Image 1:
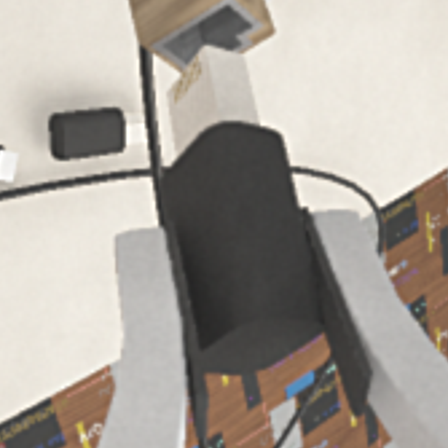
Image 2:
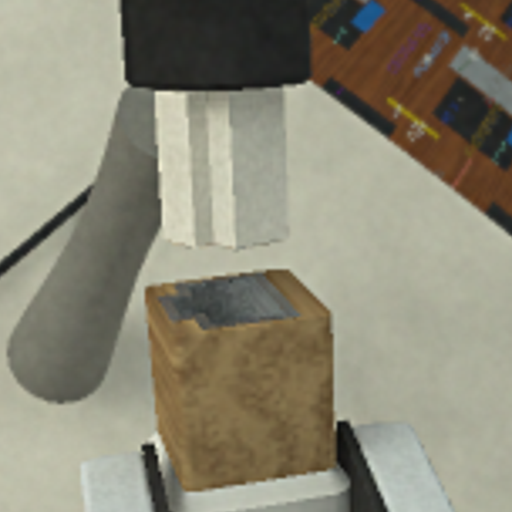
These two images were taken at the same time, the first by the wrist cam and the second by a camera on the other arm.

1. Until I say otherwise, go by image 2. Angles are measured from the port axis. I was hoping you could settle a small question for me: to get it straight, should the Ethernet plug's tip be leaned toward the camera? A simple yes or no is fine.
No

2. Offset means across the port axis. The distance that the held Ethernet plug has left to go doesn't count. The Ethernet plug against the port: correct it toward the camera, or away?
toward the camera

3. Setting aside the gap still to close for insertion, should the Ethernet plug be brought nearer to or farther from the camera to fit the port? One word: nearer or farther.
nearer

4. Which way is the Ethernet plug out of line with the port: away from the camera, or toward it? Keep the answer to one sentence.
It is out of line away from the camera.
